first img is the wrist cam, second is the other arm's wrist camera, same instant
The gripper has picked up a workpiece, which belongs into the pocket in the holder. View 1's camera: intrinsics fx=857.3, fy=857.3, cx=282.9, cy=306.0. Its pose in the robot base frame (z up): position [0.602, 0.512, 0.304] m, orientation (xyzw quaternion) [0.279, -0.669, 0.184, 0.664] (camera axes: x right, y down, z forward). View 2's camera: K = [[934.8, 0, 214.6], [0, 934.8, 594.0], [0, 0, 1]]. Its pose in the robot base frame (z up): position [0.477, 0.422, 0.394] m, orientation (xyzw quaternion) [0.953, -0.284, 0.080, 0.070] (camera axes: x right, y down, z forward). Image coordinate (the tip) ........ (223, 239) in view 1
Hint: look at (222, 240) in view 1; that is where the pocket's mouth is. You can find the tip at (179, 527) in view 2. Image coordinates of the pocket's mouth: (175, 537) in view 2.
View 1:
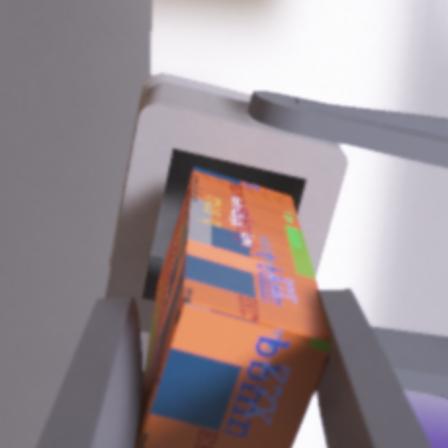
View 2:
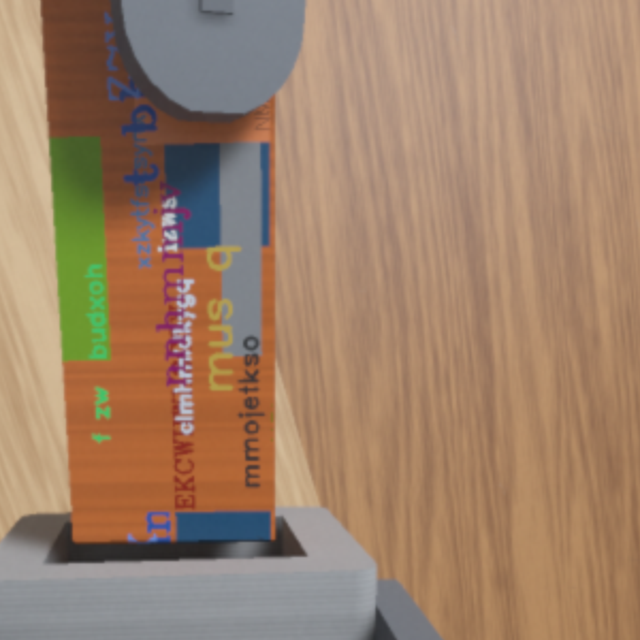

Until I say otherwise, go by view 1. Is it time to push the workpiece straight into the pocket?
Not yet. Roll the workpiece 4.6° anticlockwise, as seen from its back end. Then slide it straight in.
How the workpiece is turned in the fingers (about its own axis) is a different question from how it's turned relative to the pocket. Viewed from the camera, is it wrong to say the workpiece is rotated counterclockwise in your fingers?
Yes
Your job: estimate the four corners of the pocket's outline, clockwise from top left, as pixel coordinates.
(172, 147), (307, 179), (268, 324), (141, 298)
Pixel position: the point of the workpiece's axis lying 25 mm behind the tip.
(225, 291)
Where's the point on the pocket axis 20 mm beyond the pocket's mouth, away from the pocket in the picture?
(224, 280)
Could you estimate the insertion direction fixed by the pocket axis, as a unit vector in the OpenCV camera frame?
[-0.08, -0.39, 0.92]
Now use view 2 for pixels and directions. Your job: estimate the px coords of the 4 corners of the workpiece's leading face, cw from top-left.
(97, 515), (271, 513), (275, 542), (73, 545)
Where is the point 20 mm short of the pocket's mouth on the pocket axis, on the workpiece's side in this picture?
(170, 363)
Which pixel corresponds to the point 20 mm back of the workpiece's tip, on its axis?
(174, 353)
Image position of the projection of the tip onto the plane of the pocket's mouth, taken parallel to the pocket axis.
(179, 537)
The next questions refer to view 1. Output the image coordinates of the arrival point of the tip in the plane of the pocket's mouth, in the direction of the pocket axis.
(223, 237)
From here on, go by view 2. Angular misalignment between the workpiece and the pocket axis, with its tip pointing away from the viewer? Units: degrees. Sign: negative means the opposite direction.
0.0
